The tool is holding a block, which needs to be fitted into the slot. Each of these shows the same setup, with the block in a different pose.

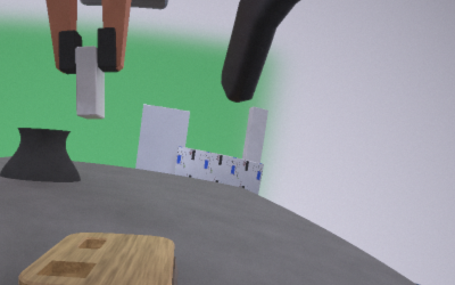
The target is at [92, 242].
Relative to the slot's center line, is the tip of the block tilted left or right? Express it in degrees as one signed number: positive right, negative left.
0

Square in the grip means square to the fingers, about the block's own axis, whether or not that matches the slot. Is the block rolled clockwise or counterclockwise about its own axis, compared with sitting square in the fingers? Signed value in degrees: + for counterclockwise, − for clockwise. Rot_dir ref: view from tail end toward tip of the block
0

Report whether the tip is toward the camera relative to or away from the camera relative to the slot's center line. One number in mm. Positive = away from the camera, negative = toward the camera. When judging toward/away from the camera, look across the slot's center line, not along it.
0.0
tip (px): [91, 117]
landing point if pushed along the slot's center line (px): [92, 242]

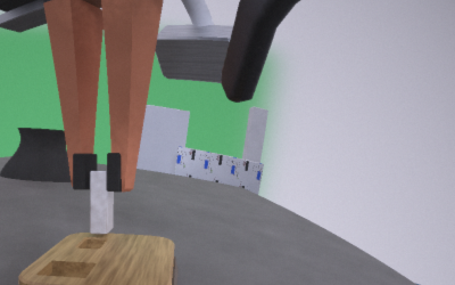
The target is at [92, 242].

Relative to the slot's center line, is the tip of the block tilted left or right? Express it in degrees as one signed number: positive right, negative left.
-1

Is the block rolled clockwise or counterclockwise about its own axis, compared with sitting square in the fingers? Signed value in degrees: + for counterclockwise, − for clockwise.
24

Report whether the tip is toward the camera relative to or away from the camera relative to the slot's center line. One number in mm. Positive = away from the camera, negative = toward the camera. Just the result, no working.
16.1
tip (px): [101, 231]
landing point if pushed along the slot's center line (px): [101, 233]

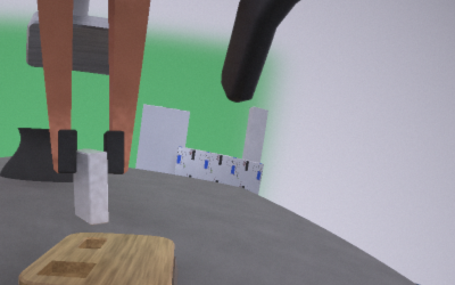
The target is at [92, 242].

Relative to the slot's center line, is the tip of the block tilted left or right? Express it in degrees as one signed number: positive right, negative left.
2

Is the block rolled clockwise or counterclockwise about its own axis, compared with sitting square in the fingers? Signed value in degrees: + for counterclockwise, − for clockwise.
20

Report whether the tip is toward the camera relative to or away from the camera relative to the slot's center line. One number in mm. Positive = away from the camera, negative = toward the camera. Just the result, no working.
-1.8
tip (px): [91, 218]
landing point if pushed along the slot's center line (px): [91, 243]

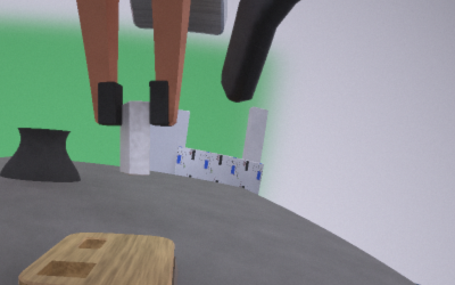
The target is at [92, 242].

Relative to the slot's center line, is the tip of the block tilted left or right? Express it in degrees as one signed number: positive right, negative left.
0

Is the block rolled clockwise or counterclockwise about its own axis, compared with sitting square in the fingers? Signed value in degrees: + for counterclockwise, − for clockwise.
30

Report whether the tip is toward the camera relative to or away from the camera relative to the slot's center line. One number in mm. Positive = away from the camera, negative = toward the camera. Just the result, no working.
-4.4
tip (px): [134, 173]
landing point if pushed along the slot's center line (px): [132, 246]

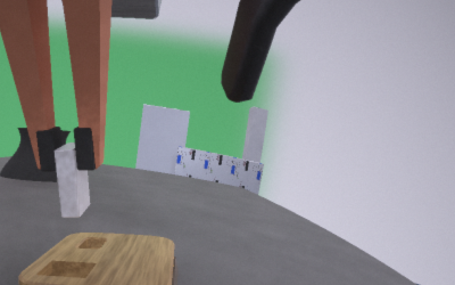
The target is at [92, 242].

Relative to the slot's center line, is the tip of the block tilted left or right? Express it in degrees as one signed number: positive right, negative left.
4

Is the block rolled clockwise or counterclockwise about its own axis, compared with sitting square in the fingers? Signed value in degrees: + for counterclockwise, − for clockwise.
0

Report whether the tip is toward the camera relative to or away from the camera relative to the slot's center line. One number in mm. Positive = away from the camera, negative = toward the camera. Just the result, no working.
3.5
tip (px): [76, 210]
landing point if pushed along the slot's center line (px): [77, 240]
